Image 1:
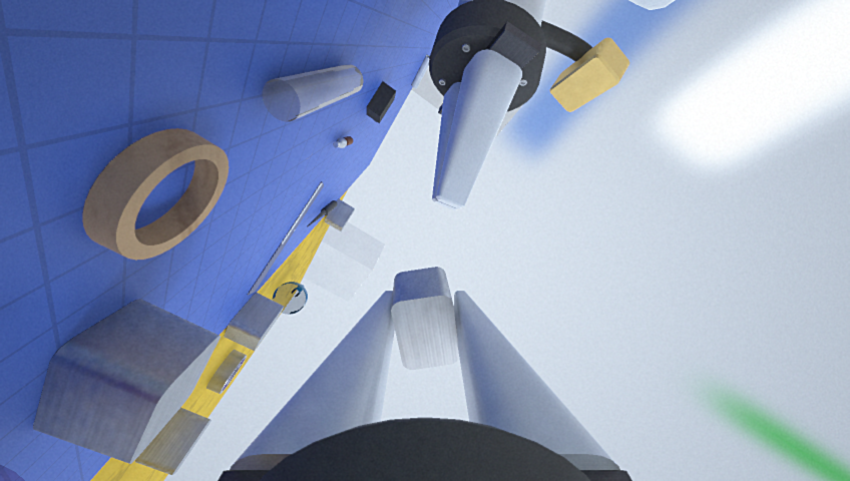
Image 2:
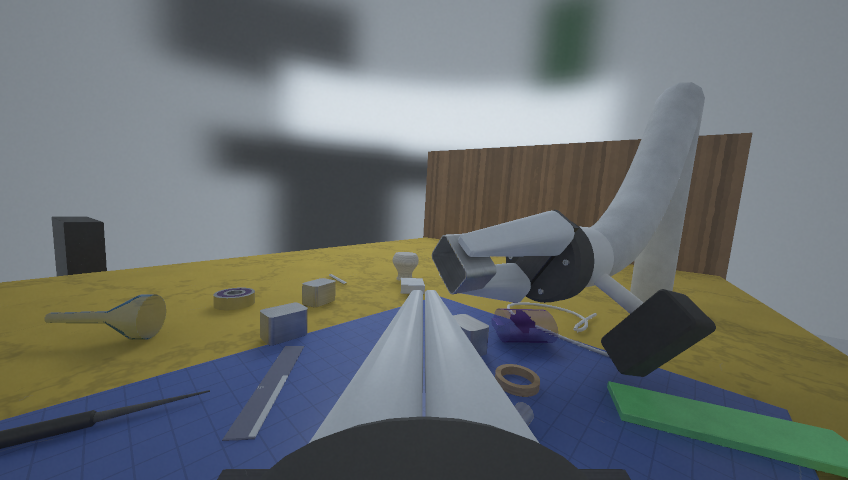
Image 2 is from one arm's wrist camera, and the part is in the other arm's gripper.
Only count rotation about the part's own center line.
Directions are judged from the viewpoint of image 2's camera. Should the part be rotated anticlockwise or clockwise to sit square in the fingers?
anticlockwise
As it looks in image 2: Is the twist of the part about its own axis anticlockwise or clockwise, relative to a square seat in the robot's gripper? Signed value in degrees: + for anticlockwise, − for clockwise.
-8
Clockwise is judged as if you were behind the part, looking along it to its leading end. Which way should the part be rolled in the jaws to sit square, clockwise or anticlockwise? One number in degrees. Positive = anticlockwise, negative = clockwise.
-8
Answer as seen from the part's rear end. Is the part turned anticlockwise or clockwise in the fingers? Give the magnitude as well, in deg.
anticlockwise, 8°
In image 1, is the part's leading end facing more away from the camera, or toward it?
away
